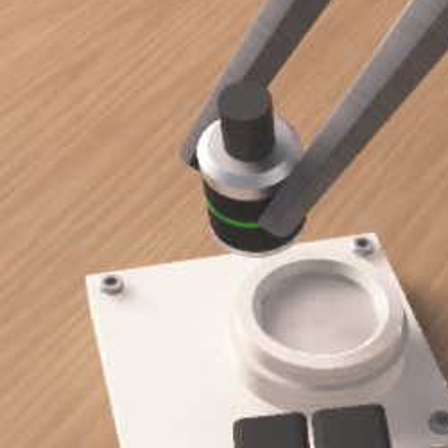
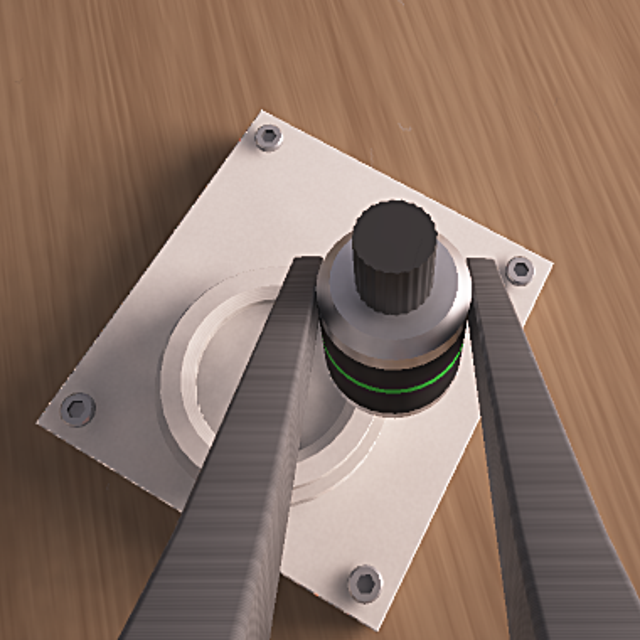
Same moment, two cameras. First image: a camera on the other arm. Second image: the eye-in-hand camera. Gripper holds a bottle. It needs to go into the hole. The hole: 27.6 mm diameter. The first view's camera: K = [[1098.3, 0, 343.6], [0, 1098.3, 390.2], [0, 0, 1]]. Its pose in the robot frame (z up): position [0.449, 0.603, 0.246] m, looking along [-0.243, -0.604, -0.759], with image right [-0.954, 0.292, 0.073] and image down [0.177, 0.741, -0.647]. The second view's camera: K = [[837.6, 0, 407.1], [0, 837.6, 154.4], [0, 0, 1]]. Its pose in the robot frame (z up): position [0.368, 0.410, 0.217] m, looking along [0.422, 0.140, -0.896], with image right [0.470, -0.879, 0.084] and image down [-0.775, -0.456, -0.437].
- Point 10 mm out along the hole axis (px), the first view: (323, 274)
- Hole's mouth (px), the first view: (320, 305)

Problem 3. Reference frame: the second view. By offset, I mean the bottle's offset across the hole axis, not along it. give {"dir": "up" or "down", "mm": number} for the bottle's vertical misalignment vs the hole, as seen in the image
{"dir": "up", "mm": 1}

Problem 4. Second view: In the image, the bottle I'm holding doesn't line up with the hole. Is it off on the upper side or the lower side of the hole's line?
upper
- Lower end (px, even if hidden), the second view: (393, 356)

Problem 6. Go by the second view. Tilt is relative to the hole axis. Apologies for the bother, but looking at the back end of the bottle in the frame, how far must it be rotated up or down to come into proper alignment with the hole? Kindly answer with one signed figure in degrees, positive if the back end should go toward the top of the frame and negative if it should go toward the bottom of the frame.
-10°

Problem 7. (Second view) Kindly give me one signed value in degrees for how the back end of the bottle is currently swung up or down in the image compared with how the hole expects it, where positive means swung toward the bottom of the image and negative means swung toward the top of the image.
-10°
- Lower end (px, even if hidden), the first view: (259, 225)
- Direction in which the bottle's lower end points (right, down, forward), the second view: [-0.02, 0.59, 0.81]
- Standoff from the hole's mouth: 11 mm

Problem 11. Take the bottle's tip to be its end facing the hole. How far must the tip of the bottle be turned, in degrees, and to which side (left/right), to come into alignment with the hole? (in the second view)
4 degrees, left

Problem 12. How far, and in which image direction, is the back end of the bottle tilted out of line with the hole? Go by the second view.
4° to the left
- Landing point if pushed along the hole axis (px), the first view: (258, 261)
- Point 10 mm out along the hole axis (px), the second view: (269, 360)
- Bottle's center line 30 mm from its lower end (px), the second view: (394, 269)
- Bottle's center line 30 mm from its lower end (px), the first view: (248, 132)
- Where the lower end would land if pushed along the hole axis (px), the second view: (388, 370)
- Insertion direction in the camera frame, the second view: [-0.08, 0.44, 0.90]
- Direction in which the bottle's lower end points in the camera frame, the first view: [0.01, 0.51, 0.86]
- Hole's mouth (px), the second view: (272, 372)
